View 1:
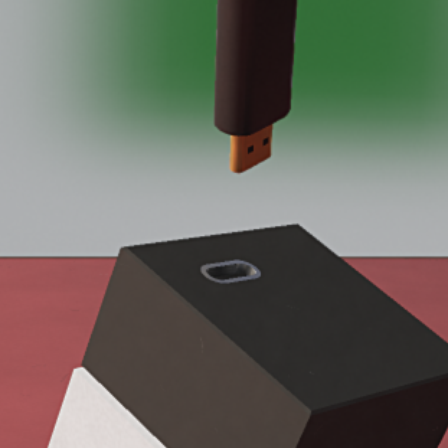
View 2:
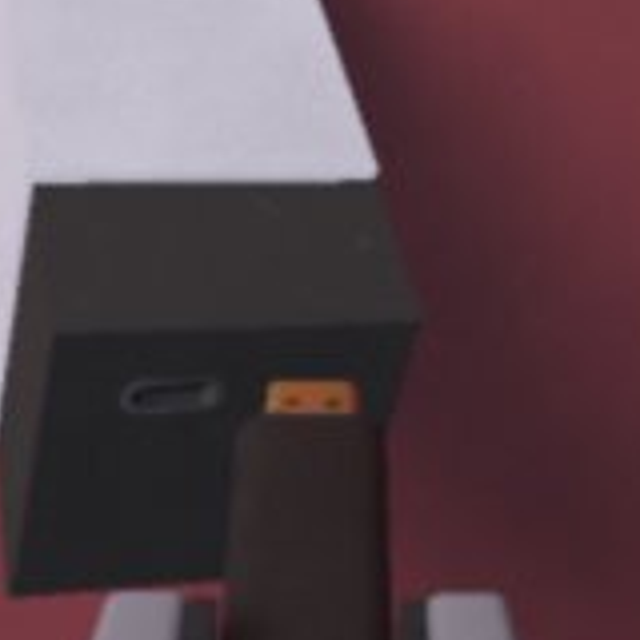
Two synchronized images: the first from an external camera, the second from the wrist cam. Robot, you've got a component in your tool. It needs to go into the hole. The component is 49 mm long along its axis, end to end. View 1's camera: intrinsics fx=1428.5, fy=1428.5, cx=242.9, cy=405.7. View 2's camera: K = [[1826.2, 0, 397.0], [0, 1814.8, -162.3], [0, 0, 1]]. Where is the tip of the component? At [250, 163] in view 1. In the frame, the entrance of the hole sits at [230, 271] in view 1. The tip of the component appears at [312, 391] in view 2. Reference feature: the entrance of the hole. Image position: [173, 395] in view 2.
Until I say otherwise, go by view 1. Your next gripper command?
Tilt the component's tail end 16° right and 6° away from the camera, pivoting on its tip. Roll it 9° clockwise, as seen from its tail end. Shift the component 3 mm right and 15 mm toward the camera. Then slide it straight in.
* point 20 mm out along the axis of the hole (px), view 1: [279, 147]
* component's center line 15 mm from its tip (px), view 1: [254, 67]
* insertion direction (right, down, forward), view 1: [-0.33, 0.79, 0.52]
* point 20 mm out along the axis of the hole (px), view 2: [206, 566]
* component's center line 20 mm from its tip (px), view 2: [309, 543]
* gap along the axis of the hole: 10 mm
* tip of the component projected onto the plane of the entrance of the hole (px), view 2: [290, 309]
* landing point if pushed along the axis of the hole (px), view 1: [227, 223]
